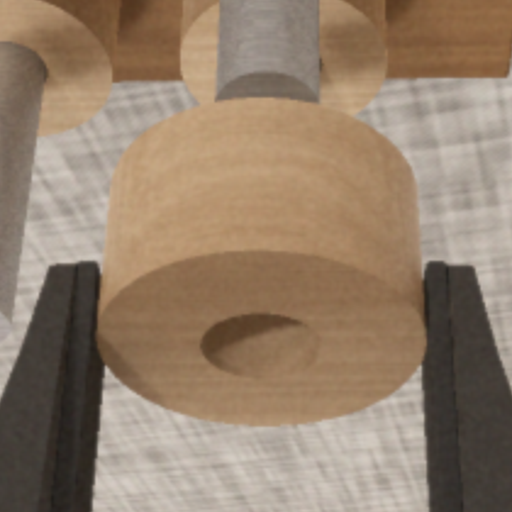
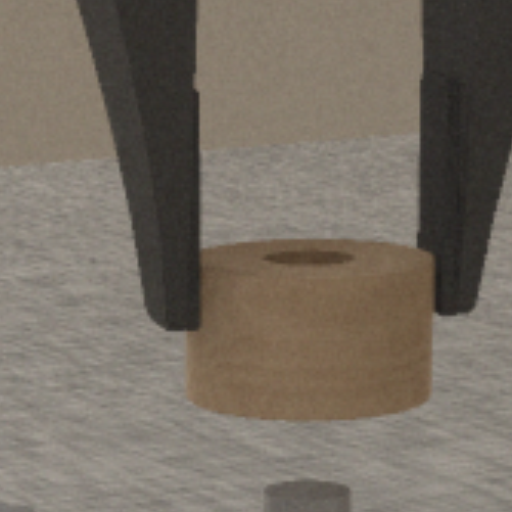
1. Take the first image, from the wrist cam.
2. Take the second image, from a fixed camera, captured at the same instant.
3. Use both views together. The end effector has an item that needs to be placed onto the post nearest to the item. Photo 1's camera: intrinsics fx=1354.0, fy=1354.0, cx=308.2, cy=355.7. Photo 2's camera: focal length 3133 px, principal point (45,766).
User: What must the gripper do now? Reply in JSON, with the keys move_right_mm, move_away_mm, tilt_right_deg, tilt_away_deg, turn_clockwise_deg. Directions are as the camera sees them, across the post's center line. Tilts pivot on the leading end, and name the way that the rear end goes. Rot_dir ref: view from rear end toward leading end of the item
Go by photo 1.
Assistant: {"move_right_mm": 0.0, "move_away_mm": -0.2, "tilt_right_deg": 0, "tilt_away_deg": 0, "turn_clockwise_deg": 0}

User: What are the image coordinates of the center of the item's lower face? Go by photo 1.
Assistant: (264,200)

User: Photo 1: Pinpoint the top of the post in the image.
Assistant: (267,108)

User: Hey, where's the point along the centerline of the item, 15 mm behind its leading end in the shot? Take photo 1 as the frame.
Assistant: (262,329)

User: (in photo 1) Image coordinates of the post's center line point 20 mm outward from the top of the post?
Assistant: (263,268)

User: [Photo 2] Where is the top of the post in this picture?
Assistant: (307,490)

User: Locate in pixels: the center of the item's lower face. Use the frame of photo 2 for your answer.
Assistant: (307,396)

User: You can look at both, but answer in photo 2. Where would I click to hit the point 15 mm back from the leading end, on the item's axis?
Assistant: (309,273)

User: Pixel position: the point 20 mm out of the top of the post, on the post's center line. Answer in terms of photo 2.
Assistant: (308,329)

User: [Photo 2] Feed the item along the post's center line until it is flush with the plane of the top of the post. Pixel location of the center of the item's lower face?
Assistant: (307,490)

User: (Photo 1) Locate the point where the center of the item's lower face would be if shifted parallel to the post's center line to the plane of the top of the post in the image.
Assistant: (266,109)

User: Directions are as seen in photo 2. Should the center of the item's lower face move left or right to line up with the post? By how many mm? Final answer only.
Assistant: 0 mm

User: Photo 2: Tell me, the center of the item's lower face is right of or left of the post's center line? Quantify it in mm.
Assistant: 0 mm
